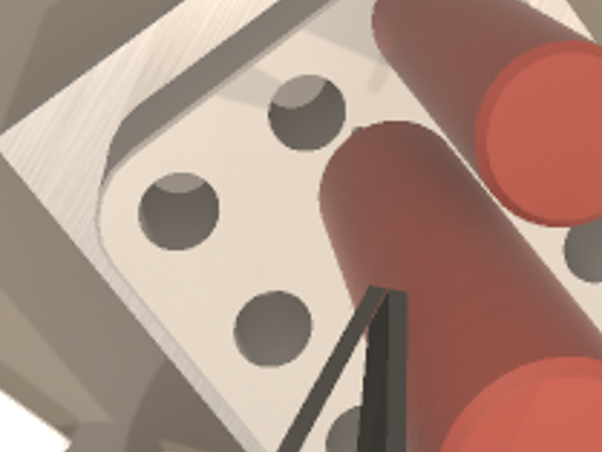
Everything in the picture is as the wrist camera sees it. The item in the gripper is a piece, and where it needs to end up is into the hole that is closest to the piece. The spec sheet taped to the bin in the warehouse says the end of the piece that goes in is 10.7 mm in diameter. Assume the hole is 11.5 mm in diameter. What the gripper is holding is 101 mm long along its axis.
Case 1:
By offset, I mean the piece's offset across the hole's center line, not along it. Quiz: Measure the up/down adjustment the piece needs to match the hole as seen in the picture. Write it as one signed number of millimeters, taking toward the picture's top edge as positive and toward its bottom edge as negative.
+3 mm
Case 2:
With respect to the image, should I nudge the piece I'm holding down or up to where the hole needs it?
up
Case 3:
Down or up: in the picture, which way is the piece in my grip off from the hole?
down
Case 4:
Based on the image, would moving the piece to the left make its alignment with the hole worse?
No
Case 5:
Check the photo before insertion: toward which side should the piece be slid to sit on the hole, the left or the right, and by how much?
The left, 7 mm
